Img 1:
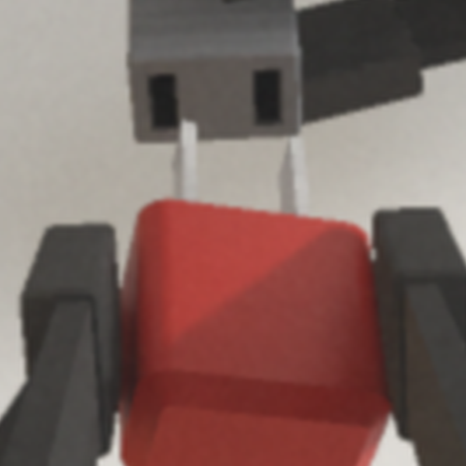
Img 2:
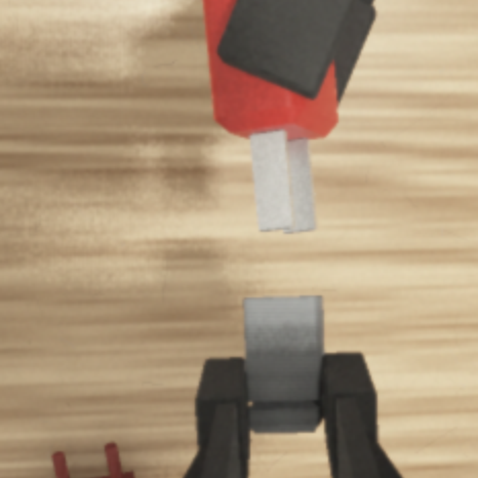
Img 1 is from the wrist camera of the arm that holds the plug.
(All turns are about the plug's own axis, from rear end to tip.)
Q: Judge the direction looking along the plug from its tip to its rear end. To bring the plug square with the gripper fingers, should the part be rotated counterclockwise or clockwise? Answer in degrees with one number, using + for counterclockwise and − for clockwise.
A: -14
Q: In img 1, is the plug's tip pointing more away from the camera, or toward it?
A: away
